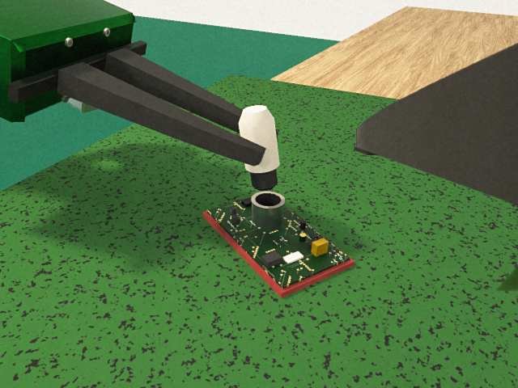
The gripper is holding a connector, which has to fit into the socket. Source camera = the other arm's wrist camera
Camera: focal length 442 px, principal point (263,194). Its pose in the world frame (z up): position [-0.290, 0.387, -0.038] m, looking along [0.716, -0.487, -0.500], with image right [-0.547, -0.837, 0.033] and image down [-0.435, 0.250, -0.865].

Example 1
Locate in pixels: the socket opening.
(268,199)
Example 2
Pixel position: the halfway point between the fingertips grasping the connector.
(269,148)
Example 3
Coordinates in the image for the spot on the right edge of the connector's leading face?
(274,185)
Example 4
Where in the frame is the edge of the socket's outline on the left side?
(255,199)
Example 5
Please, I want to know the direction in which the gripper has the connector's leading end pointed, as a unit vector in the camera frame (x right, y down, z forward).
[0.12, 0.88, 0.46]
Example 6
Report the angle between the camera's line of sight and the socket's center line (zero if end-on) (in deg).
59 degrees
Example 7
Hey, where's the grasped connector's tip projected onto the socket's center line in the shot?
(268,183)
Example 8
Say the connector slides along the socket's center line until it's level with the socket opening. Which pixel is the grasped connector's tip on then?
(264,203)
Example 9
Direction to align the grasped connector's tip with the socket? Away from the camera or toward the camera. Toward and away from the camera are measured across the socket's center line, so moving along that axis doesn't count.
Away
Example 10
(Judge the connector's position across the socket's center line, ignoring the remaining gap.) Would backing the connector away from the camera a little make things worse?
No
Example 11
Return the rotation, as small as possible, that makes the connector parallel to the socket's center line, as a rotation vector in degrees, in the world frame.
[6, -7, 0]
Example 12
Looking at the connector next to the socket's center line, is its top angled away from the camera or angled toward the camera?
Away
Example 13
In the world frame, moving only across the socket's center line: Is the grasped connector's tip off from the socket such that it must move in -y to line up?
Yes
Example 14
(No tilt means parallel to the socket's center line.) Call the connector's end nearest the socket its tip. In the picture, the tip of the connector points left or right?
right
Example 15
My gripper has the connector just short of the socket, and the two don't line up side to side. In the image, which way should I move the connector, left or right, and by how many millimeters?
Right, 2.0 mm
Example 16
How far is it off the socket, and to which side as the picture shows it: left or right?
2.0 mm to the left
